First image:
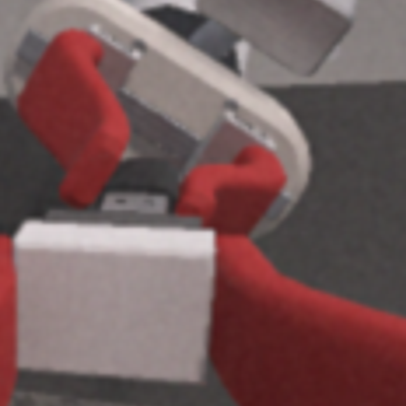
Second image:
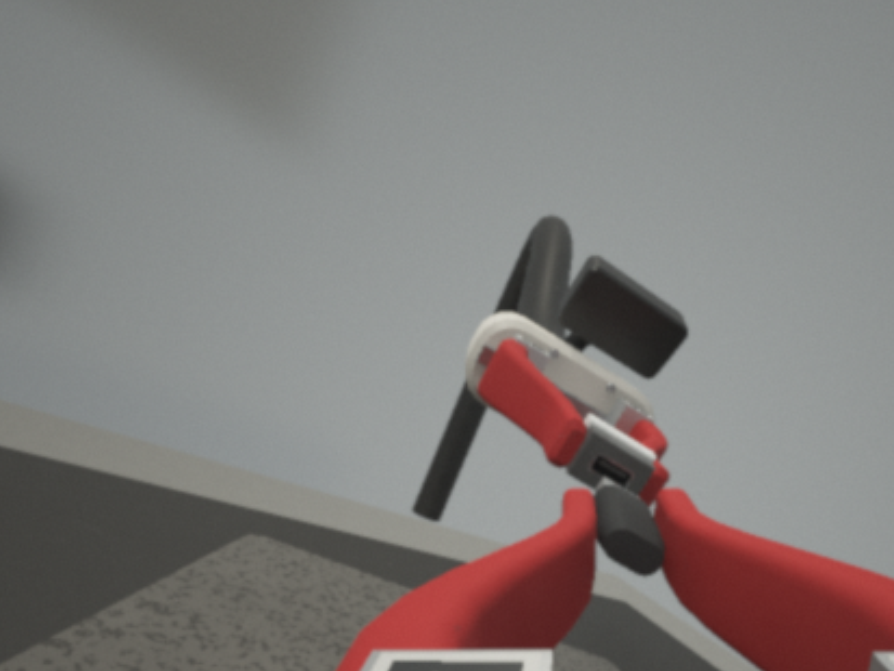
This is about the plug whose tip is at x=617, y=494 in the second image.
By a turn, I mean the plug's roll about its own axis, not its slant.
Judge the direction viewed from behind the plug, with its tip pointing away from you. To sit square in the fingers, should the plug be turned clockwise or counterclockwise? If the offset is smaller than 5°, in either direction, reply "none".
counterclockwise

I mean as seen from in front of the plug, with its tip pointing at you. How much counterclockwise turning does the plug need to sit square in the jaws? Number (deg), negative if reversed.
-31

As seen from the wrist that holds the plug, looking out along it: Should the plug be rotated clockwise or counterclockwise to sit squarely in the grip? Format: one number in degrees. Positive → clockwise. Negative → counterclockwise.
-31

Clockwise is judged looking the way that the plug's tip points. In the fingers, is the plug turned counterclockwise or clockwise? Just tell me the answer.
clockwise

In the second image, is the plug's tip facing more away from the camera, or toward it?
away
